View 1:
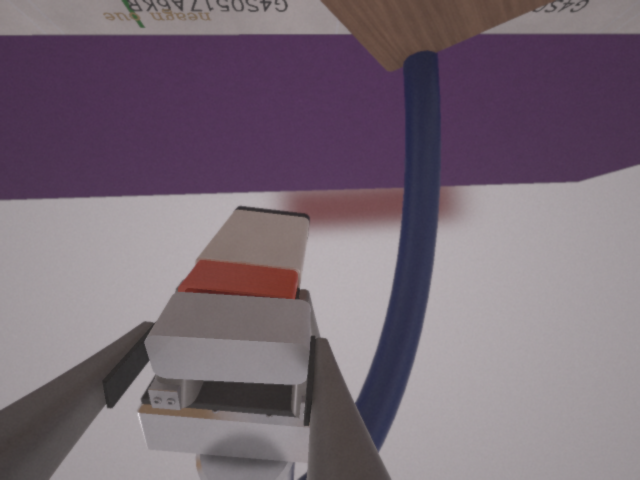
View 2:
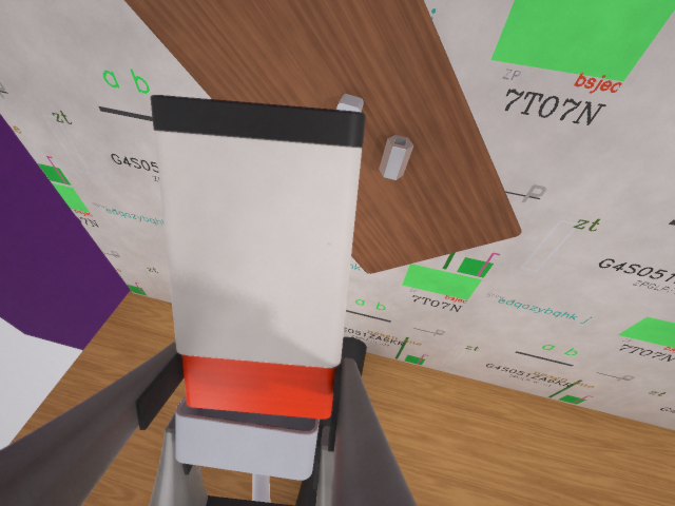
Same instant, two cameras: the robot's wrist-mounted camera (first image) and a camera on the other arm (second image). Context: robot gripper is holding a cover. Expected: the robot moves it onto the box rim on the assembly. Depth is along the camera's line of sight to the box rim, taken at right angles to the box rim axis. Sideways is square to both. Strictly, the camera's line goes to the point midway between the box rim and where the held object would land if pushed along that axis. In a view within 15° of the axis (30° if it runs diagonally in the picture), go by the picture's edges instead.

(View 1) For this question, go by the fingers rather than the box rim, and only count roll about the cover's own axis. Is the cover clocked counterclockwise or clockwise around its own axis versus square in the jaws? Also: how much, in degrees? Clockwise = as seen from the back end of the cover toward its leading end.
0°

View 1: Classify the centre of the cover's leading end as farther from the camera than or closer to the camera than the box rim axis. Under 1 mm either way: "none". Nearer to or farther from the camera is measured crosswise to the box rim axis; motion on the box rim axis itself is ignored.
Closer

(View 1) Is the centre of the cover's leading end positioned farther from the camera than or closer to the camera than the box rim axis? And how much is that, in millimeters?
8.4 mm closer

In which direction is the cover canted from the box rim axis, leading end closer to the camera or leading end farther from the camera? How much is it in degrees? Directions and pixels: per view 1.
4° closer

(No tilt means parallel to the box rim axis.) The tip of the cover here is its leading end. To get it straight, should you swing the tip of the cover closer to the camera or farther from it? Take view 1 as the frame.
farther

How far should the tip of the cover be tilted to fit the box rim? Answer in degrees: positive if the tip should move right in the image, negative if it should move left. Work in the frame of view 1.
+4°

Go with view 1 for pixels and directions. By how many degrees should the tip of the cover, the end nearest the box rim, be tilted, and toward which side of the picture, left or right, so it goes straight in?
4° to the right
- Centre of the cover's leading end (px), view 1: (242, 316)
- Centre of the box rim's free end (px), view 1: (236, 308)
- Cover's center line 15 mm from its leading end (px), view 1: (234, 343)
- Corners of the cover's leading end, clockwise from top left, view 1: (169, 290), (311, 299), (307, 339), (177, 331)
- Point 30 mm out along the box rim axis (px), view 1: (215, 355)
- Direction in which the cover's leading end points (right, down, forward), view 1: [-0.01, -0.52, 0.85]
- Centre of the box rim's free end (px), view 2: (263, 392)
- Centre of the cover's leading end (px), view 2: (252, 404)
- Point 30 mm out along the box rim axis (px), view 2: (263, 447)
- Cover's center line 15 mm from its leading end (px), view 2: (250, 432)
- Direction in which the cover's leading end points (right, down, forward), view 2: [0.13, -0.96, -0.25]
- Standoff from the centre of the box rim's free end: 13.2 mm
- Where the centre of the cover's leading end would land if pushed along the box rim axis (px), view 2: (252, 379)
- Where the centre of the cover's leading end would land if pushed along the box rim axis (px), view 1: (249, 298)

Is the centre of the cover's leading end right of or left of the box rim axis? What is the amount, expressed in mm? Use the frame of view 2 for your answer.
4.5 mm left

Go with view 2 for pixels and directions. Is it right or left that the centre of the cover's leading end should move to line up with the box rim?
Right

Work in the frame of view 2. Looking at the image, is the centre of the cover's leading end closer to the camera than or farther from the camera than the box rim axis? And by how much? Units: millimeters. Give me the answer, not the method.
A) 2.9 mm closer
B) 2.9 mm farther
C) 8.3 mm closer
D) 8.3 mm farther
D
